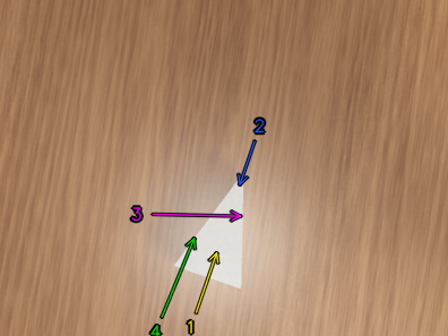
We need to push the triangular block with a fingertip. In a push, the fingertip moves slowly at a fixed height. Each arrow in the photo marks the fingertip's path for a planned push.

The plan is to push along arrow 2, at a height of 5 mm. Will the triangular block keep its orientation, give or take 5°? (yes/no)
yes
